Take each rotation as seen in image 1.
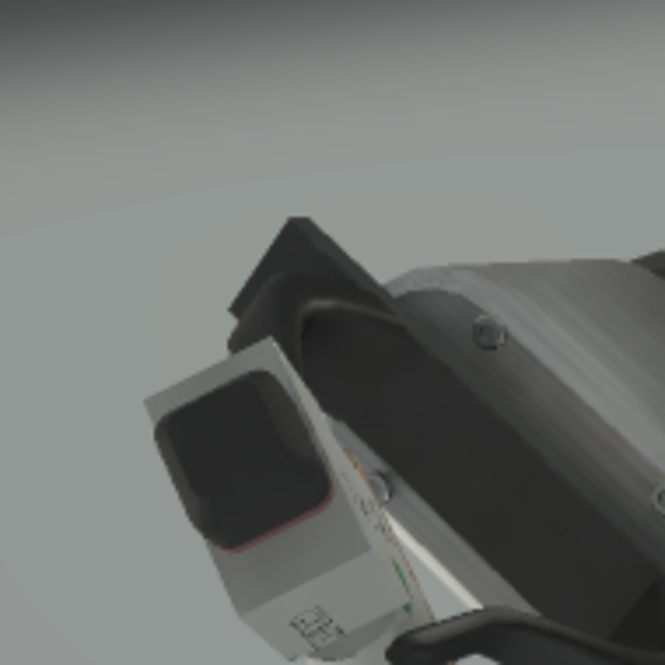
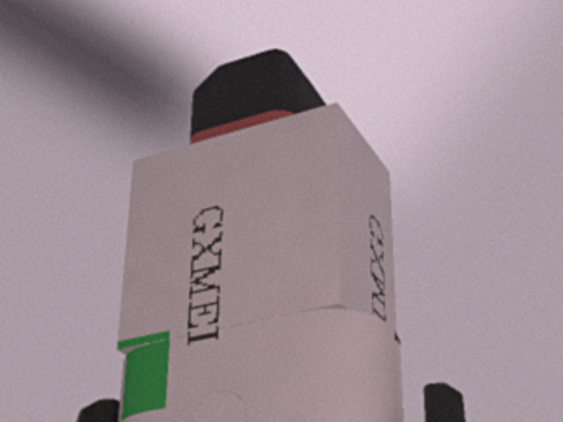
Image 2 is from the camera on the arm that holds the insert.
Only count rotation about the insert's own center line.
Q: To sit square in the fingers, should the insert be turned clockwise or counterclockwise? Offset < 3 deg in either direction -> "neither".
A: counterclockwise
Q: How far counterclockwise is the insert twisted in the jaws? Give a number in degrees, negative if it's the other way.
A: -18.8
